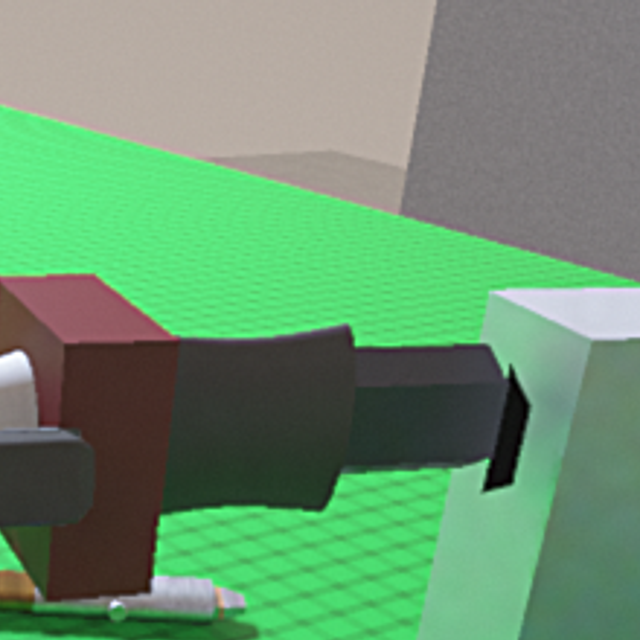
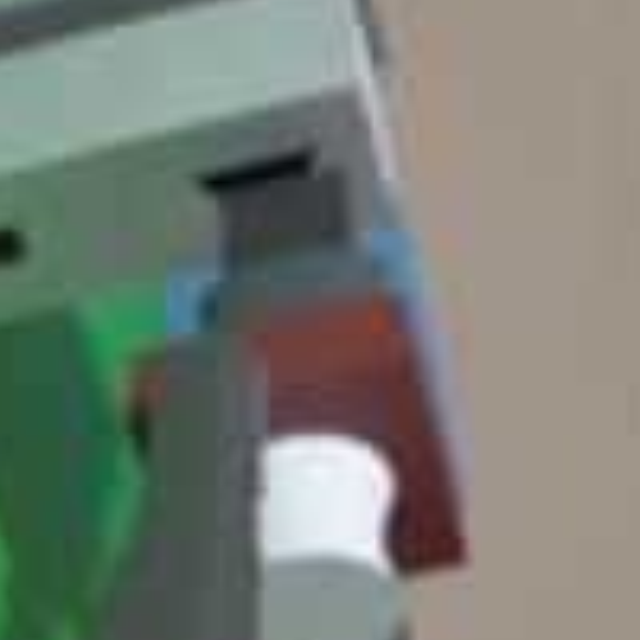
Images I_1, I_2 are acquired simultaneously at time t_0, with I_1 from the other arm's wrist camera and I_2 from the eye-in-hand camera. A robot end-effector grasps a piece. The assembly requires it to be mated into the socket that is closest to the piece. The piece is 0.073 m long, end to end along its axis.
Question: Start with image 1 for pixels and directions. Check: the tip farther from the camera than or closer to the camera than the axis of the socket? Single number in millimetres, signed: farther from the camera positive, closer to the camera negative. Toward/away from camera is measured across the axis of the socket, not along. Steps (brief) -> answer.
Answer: Image 1: tip at (489, 414), socket at (508, 437)
Image 2: tip at (288, 197), socket at (259, 182)
Let g be the gap along the axis, d the offset away from image 1's camera, and s the offset downward in image 1
s ≈ -2.8 mm
In image 1 it looks 2.1 mm out along the axis: 0.83 g + 0.56 d + 0.01 s = 2.1
In image 2 it looks 1.8 mm out along the axis: 0.49 g - 0.71 d + 0.51 s = 1.8
Solving: g = 3.8 mm, d = -1.9 mm
So: -1.9
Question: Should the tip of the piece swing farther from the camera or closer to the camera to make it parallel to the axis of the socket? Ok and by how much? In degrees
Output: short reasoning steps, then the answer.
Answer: If it were straight, the piece would be seen about 57° from end-on
It's seen about 56° from end-on
Its rear end leans 57 - 56 = 1° closer to the camera, so its tip points farther from the camera
So: 1 degree closer
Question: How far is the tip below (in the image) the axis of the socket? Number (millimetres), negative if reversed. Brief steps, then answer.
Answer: Tip at (489, 414), socket at (508, 437)
Gap along the axis ≈ 3.9 mm
Pushed straight in, it lands at (518, 412)
Its miss has a component of 24.8 px up in the image
Scale that way ≈ 8.7 px/mm
Offset = 24.8 / 8.7 = 2.9 mm
So: -2.9
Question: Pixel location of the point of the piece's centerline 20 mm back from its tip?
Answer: (332, 420)
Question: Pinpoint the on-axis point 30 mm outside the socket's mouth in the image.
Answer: (274, 449)
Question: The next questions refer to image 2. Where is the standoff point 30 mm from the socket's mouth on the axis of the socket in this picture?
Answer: (261, 318)
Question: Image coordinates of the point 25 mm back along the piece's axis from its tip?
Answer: (294, 312)
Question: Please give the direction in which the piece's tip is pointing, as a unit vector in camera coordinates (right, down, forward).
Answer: [-0.04, -0.58, 0.81]
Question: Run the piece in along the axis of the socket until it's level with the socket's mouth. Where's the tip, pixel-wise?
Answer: (288, 181)
